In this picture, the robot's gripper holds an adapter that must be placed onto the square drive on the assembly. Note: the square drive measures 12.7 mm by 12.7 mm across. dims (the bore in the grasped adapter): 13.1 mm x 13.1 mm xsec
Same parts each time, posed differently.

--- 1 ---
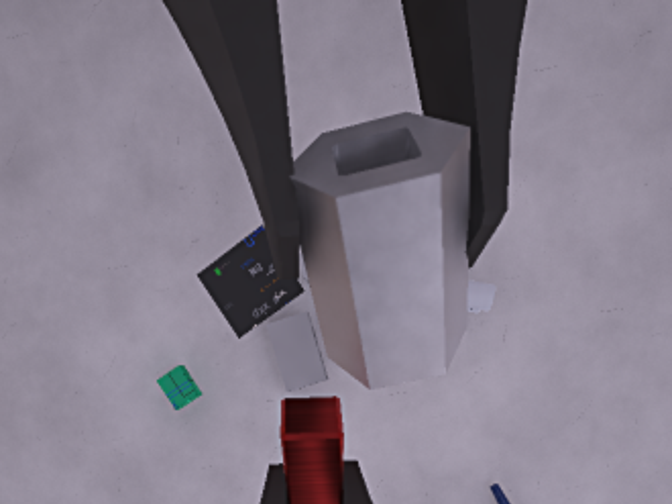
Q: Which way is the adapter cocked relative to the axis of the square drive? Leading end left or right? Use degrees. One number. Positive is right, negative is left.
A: 10
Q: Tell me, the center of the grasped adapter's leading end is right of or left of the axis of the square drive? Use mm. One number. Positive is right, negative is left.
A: 17
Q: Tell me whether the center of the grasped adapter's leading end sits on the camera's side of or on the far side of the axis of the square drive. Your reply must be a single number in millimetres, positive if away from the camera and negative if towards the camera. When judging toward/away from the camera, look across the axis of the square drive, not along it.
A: 17
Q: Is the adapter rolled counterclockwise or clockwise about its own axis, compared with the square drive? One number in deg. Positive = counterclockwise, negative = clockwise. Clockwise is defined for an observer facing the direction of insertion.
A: 2
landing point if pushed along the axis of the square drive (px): (394, 365)

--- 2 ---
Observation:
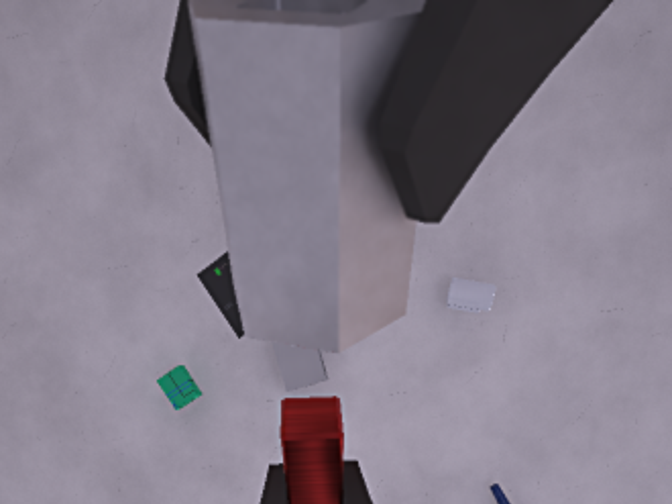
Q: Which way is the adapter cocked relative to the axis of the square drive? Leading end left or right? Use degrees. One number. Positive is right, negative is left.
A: 0
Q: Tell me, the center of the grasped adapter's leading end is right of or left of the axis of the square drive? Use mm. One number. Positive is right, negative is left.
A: 2
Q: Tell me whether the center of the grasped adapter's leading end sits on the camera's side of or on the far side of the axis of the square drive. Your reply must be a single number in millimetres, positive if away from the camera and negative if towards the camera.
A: 1
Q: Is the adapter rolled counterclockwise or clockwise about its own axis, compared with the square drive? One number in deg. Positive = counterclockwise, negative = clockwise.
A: -20
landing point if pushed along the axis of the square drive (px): (320, 410)

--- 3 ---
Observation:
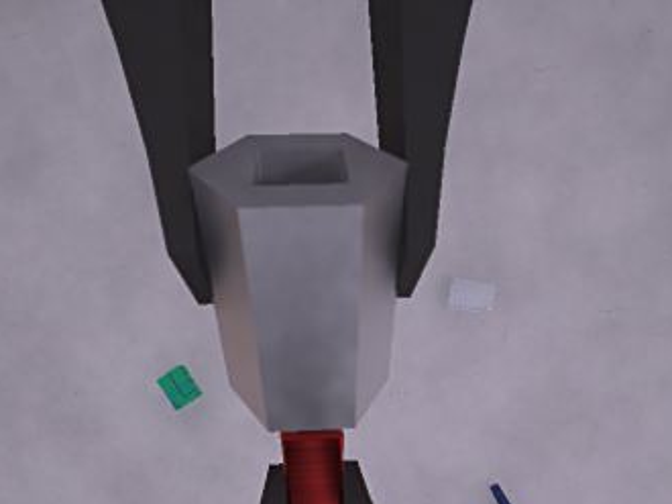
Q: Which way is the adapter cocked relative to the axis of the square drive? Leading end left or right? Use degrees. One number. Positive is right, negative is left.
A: 0
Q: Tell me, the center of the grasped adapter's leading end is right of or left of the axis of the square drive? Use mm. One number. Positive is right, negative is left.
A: 0
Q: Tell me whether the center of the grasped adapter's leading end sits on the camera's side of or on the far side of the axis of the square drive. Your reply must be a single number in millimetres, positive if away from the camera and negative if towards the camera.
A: 0
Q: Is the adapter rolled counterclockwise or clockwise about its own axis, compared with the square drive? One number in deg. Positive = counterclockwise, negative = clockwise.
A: 0
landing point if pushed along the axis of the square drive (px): (311, 414)

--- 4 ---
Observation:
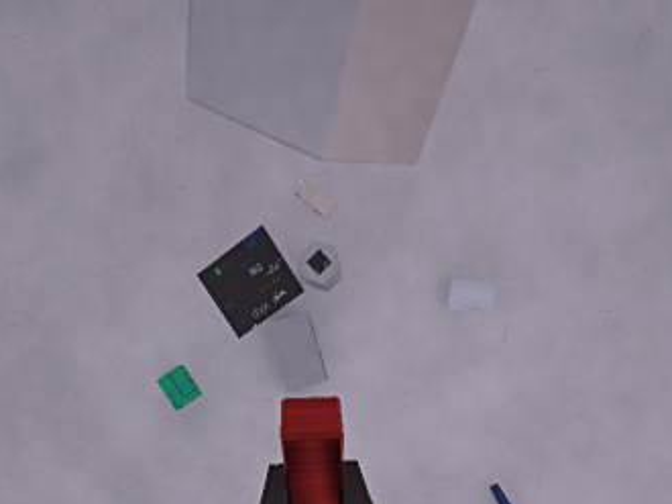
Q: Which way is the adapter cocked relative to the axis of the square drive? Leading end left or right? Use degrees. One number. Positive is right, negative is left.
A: -17
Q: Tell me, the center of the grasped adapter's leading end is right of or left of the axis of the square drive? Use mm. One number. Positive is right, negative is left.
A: 1
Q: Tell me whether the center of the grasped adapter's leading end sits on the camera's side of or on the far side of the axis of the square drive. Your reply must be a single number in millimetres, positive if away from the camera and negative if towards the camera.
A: -5
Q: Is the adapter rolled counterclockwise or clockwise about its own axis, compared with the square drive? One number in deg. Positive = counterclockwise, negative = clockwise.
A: -23
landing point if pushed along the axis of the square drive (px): (314, 433)

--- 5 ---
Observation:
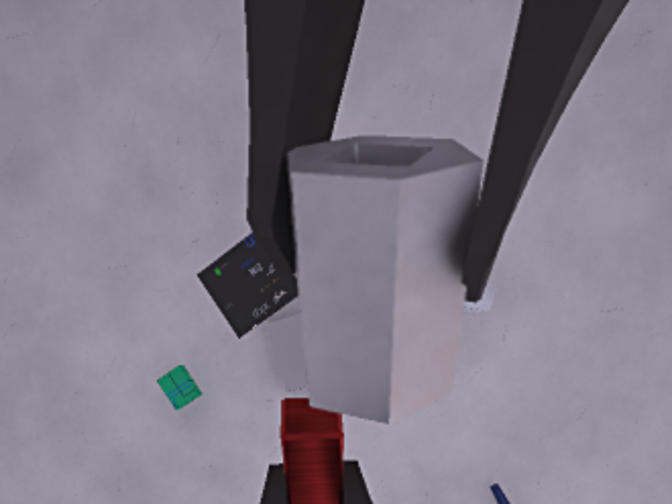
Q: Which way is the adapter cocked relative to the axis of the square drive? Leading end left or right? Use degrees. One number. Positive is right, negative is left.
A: 2
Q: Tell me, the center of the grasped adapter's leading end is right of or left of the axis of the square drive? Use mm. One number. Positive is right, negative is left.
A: 13
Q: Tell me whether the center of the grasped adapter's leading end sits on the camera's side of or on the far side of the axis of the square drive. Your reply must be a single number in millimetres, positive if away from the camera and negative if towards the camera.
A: 2
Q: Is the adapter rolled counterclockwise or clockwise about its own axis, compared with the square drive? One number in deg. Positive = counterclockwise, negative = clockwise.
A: -27
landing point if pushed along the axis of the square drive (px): (372, 409)

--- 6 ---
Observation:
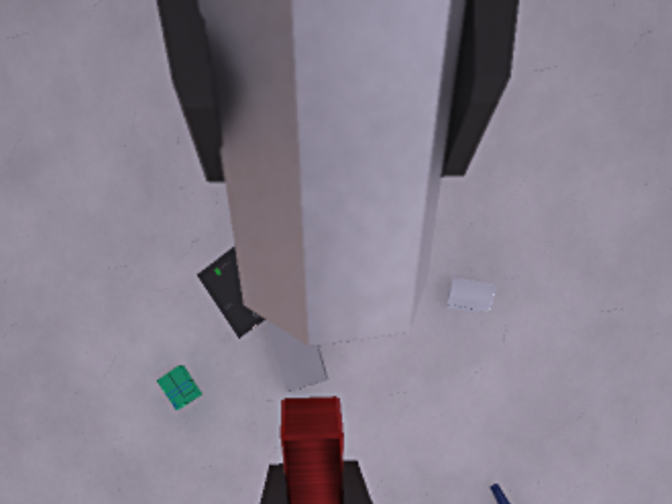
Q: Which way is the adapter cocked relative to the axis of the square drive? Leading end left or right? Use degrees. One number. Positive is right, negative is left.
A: 0
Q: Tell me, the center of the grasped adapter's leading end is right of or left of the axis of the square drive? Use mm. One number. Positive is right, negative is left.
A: 5
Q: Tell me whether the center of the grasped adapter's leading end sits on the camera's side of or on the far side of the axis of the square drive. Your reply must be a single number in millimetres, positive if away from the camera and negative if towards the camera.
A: -2
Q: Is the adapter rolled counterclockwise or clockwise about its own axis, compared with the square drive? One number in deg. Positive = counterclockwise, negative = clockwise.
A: 10
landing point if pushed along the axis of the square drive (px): (337, 419)

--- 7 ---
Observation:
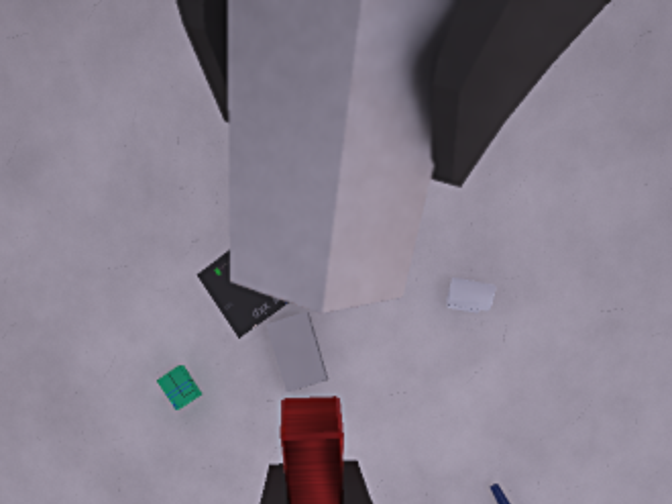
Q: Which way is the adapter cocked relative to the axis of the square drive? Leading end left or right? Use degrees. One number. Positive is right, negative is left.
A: -8
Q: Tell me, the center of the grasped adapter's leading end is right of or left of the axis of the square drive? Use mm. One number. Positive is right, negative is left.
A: 2
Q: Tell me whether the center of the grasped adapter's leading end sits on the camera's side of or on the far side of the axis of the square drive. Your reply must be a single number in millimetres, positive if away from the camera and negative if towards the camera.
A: 1
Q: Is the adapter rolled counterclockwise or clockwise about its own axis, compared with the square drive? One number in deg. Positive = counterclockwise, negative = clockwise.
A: -29
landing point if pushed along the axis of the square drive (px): (319, 409)

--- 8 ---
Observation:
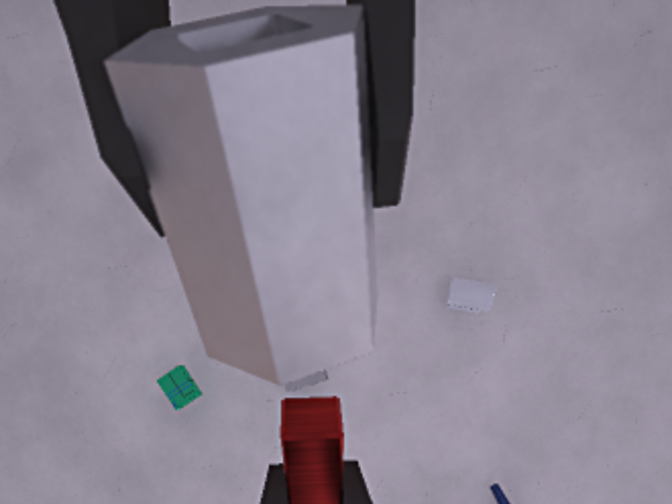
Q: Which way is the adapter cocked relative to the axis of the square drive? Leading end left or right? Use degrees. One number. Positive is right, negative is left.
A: 6
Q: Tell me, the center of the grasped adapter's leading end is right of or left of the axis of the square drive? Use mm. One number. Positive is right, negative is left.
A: -2
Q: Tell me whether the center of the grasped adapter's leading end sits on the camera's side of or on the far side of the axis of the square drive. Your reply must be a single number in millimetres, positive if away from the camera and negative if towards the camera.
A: -4
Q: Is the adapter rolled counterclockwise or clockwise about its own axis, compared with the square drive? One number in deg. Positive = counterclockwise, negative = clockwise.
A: 20
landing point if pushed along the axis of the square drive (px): (302, 428)
